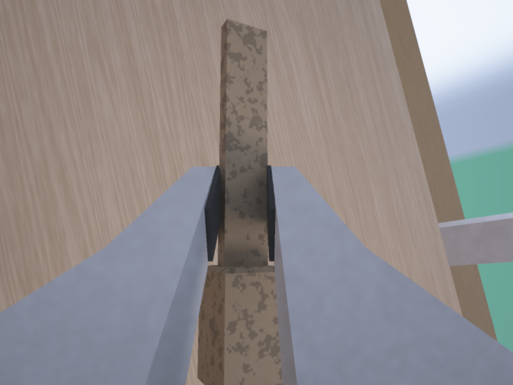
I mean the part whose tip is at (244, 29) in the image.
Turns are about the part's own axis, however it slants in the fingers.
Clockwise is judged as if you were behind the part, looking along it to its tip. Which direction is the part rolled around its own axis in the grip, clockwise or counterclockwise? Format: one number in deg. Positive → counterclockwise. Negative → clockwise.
-28
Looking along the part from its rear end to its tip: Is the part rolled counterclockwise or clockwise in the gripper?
clockwise
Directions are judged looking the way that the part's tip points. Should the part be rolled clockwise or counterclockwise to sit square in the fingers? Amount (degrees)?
counterclockwise, 28°
